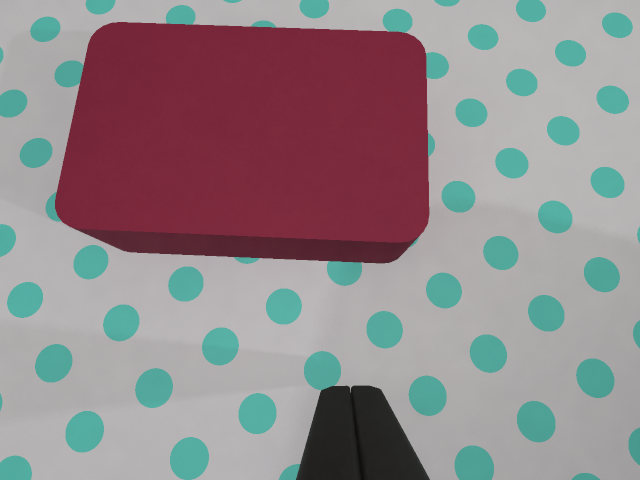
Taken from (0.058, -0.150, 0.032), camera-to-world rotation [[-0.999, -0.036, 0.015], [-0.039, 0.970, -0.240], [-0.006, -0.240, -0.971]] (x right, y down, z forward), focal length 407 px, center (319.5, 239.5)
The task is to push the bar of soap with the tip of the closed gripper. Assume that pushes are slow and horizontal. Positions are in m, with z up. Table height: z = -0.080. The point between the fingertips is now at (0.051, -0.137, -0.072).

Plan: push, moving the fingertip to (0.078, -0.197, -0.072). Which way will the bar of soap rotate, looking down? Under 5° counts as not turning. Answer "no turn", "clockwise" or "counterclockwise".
no turn

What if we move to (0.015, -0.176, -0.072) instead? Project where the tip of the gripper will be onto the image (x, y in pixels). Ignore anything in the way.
(488, 244)

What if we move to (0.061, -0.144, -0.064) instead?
(307, 363)
